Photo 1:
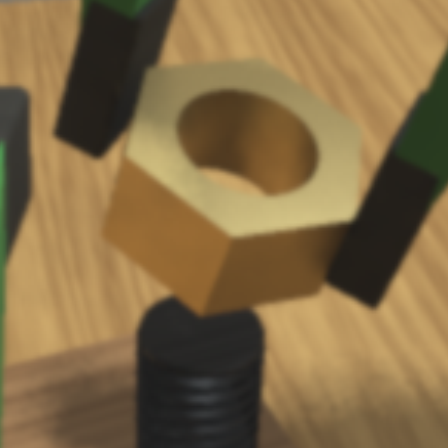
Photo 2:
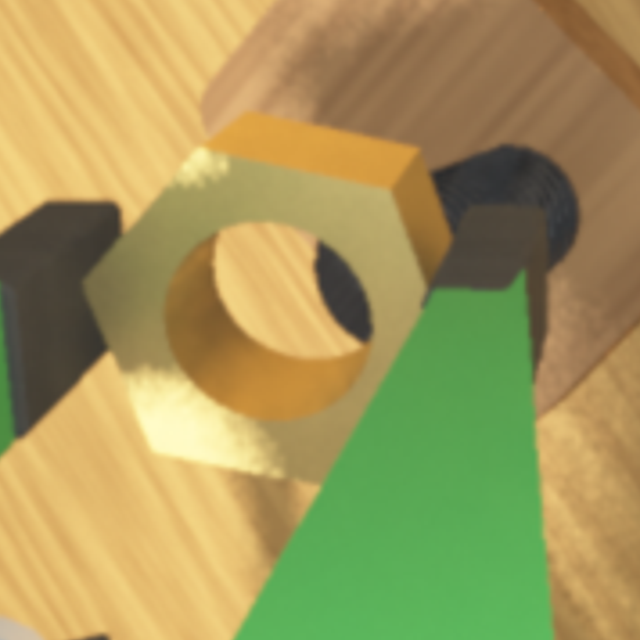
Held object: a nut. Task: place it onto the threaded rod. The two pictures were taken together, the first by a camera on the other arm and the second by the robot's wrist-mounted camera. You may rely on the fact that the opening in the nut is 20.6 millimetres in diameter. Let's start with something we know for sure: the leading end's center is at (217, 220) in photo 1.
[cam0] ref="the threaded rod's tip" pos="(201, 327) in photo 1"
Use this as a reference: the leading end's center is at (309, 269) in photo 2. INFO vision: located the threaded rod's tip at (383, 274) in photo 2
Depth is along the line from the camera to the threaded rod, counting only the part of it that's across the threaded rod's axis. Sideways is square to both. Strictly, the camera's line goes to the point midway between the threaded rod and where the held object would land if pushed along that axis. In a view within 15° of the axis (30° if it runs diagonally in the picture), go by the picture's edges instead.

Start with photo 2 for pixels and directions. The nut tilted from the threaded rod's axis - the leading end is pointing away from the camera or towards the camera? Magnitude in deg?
12° away
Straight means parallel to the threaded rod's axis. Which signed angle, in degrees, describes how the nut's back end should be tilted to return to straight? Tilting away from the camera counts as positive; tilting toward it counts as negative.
+12°
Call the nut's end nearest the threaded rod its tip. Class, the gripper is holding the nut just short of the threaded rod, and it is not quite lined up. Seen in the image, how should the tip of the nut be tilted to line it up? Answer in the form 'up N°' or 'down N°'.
down 12°
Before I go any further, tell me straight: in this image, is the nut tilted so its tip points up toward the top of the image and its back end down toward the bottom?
Yes
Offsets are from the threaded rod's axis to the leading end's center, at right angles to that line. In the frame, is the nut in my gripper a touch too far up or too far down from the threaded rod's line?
up
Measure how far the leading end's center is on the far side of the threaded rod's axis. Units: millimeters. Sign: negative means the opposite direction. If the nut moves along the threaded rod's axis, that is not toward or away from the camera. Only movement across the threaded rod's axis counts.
-1.9
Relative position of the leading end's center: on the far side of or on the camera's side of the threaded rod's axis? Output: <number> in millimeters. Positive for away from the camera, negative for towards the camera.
-1.9
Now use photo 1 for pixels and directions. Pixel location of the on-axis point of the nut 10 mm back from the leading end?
(235, 174)
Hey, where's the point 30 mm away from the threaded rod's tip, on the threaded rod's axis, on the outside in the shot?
(208, 162)
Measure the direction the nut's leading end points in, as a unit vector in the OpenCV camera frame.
[-0.24, 0.73, 0.65]
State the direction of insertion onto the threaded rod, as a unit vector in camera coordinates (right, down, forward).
[-0.03, 0.87, 0.50]
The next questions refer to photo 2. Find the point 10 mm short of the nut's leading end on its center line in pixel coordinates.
(286, 300)
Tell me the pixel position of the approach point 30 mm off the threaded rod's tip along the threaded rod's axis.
(246, 338)
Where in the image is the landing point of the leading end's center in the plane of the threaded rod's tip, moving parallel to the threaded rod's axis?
(382, 238)
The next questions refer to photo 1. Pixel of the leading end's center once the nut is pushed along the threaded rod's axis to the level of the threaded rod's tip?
(213, 311)
